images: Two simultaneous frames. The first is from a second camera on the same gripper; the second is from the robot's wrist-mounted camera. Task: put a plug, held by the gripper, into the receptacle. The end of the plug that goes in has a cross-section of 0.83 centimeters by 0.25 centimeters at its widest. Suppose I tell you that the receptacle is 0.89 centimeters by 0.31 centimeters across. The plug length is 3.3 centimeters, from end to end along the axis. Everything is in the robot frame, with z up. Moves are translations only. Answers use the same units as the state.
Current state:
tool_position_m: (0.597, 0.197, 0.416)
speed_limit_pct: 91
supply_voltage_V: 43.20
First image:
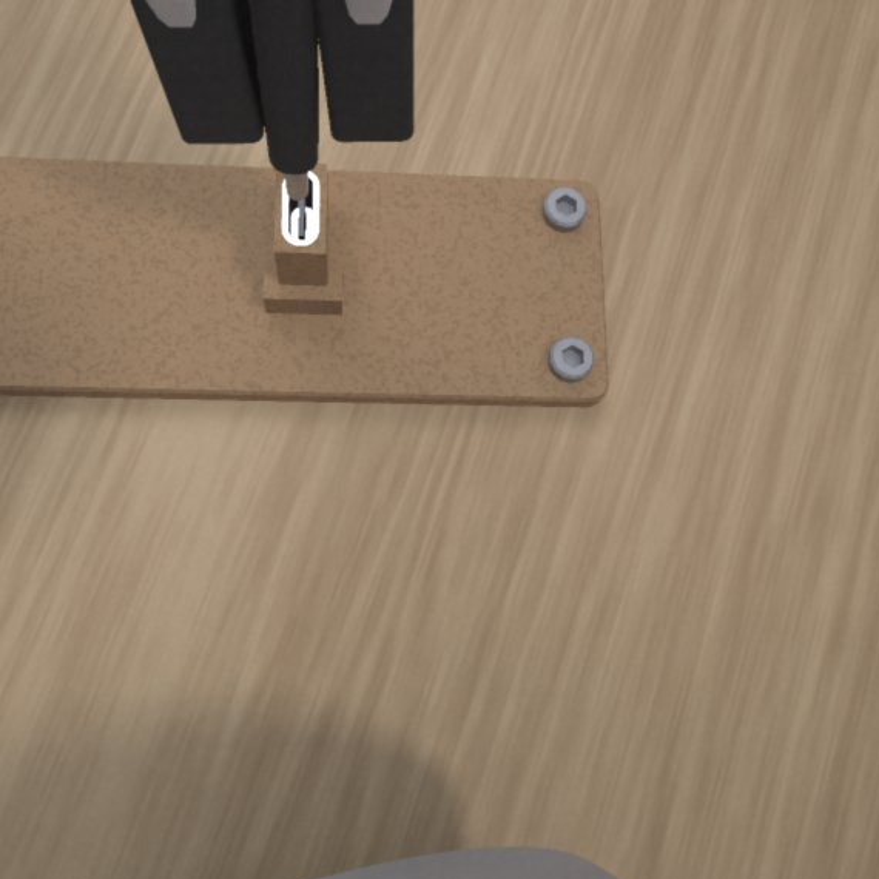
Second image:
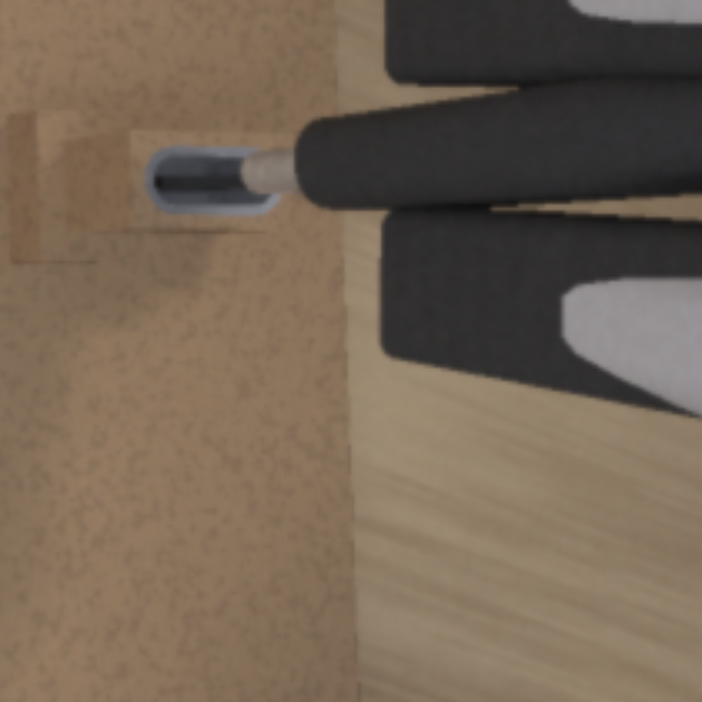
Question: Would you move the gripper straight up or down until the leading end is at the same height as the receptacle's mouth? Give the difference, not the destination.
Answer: (0.000, 0.000, -0.008)
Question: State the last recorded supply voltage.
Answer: 43.20 V
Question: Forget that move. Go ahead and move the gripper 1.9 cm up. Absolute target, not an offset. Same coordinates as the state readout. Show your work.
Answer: Now at (0.597, 0.197, 0.416)
Move by (0.000, 0.000, 0.019)
x: 0.597 + 0.000 = 0.597
y: 0.197 + 0.000 = 0.197
z: 0.416 + 0.019 = 0.435
Final answer: (0.597, 0.197, 0.435)
